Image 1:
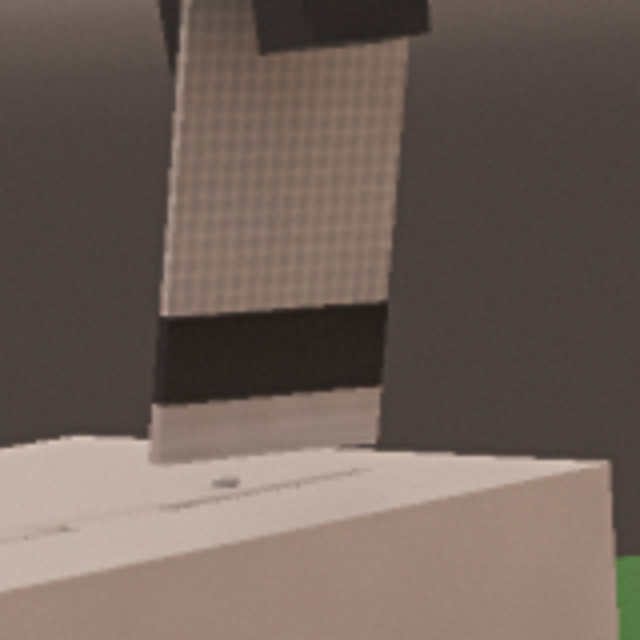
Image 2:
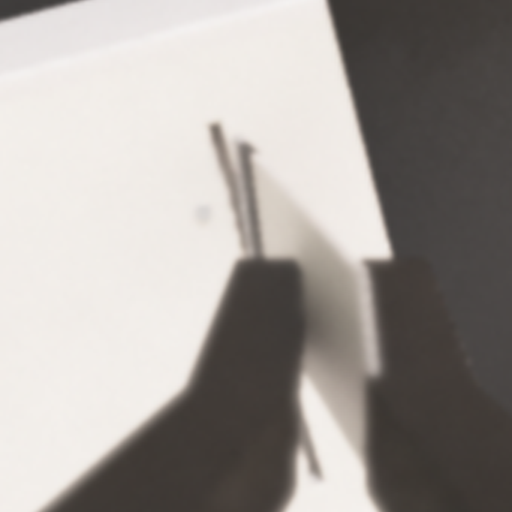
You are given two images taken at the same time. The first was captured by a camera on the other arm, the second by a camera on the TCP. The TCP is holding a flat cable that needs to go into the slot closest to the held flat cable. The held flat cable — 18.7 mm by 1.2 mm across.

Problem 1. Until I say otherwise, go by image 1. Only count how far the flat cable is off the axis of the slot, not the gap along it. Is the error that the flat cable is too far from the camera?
No

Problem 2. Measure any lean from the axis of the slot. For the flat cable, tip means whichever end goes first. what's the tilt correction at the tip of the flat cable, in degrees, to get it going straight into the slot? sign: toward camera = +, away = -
+7°

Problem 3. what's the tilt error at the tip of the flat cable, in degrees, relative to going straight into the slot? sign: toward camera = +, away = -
-7°

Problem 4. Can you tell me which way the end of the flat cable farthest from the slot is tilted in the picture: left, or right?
Right

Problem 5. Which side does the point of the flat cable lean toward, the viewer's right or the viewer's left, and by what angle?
The viewer's left, 8°

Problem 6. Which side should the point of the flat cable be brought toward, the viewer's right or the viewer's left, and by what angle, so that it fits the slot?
The viewer's right, 8°
